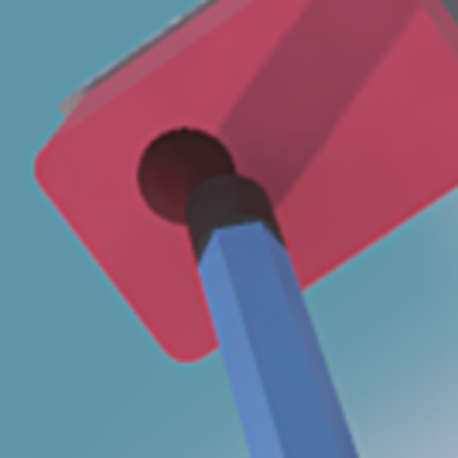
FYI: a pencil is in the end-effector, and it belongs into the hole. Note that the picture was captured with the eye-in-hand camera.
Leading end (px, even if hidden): (226, 209)
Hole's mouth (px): (187, 177)
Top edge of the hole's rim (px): (184, 127)
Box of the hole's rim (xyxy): [136, 127, 237, 226]
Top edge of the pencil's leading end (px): (226, 178)
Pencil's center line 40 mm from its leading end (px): (292, 419)
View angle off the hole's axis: 12.7°
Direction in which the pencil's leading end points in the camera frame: [-0.24, -0.58, 0.78]
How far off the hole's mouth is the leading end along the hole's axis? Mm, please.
Hard to tell from nearly end-on: probably 0 to 11 mm. A look from the side would settle it.
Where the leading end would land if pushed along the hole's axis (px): (227, 206)
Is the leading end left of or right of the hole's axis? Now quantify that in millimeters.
Right, 4.2 mm
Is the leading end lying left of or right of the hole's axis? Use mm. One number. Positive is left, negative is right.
-4.2
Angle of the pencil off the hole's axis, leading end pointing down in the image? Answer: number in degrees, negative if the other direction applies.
-16.5
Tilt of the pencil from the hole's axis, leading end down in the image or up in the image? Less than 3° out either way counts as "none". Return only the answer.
Up
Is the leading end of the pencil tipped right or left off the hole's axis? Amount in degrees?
Left, 12.0°
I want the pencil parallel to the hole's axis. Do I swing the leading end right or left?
Right
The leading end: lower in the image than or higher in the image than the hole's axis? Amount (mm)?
Lower, 3.1 mm
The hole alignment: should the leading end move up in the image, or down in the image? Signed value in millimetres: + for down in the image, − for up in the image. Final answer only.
-3.1
